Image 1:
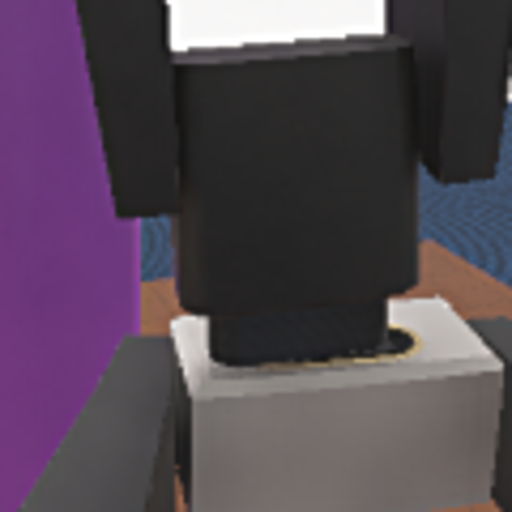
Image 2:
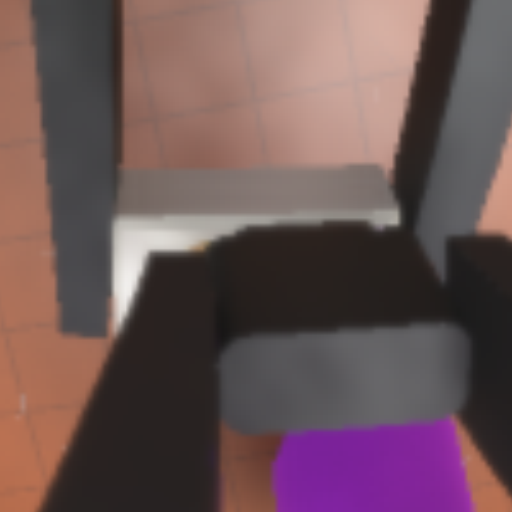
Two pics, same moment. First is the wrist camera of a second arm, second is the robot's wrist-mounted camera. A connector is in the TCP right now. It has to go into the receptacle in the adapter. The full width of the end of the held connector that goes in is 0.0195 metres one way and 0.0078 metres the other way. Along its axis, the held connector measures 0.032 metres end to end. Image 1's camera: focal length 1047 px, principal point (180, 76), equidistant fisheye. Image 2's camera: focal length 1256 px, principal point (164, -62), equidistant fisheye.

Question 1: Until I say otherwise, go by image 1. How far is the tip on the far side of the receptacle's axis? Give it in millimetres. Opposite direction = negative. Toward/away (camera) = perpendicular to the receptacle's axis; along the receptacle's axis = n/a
-5

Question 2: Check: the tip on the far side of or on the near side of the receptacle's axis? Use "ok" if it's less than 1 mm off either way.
near side

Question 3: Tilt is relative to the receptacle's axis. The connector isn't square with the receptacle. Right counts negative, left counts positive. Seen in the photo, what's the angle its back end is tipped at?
3°

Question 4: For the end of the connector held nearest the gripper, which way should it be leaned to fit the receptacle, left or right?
right

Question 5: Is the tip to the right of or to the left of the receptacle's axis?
left

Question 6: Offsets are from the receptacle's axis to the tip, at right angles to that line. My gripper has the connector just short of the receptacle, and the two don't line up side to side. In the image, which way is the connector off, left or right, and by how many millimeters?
Left, 3 mm
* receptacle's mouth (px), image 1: (328, 345)
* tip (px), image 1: (298, 346)
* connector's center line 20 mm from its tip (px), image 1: (292, 167)
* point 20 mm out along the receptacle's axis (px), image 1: (334, 175)
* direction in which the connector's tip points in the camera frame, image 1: [0.07, 0.98, 0.17]
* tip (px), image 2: (304, 251)
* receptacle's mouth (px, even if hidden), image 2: (265, 277)
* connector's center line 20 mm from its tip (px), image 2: (328, 325)
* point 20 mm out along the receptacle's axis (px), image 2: (273, 351)
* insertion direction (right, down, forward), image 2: [0.03, -0.15, 0.99]
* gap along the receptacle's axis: 2 mm
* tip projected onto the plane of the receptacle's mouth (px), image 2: (302, 244)
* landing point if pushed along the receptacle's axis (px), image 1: (298, 365)
